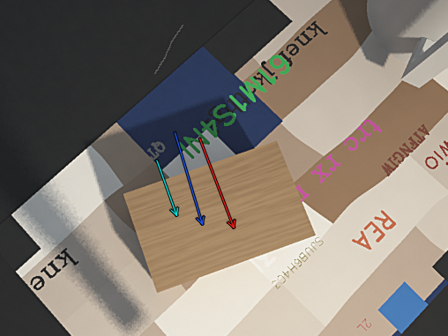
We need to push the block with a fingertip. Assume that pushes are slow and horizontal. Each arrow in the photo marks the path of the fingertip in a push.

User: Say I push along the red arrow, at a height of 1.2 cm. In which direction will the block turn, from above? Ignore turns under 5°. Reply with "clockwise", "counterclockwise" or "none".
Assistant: clockwise
